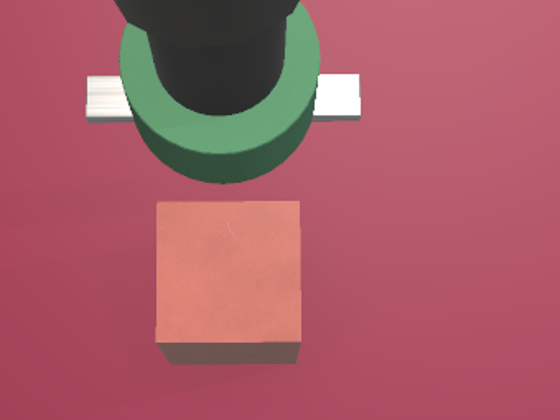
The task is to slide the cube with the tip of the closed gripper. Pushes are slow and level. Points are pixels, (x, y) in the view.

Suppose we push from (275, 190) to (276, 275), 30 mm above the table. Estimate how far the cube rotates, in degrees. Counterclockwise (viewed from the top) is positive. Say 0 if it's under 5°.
-21
